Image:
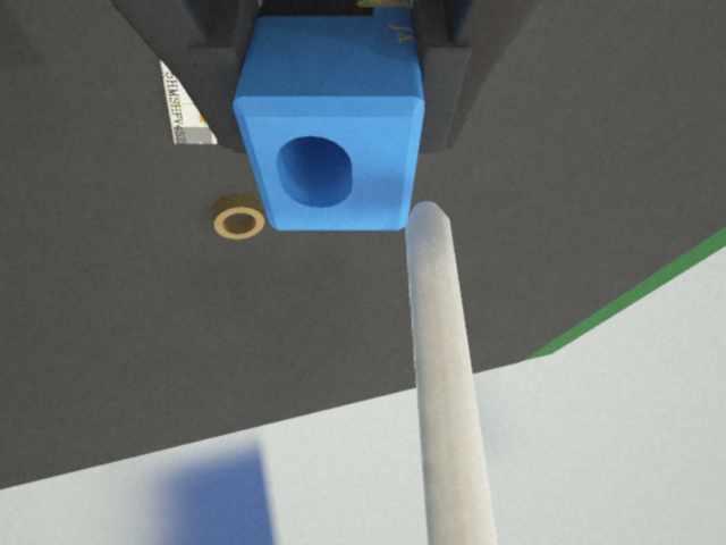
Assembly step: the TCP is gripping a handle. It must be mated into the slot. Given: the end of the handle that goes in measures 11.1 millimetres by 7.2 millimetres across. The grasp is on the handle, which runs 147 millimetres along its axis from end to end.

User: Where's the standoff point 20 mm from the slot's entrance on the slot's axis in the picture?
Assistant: (306, 275)

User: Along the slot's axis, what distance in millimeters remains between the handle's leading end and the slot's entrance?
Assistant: 4.7 mm

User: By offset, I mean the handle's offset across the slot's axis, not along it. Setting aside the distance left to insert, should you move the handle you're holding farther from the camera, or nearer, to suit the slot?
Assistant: Nearer

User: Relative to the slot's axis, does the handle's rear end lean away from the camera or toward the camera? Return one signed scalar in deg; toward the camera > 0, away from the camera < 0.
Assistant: 0

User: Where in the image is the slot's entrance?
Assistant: (315, 175)

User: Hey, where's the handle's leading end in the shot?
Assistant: (425, 214)

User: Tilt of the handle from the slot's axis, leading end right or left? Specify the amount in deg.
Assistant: 0°

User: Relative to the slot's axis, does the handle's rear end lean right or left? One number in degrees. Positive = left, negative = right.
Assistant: 0

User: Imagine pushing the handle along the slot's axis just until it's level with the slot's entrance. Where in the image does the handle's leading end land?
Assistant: (422, 194)

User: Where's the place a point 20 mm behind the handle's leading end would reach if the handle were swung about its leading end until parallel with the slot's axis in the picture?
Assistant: (436, 318)

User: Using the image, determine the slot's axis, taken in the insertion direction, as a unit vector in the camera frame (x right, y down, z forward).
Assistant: [0.00, -0.85, 0.53]

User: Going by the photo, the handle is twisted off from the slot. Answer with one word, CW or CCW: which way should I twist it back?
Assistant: CW

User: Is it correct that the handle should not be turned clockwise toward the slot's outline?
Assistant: No

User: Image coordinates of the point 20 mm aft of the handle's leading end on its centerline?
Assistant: (436, 318)

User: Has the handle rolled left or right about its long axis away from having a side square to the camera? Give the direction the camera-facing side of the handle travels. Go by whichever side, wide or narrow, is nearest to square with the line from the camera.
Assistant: Right
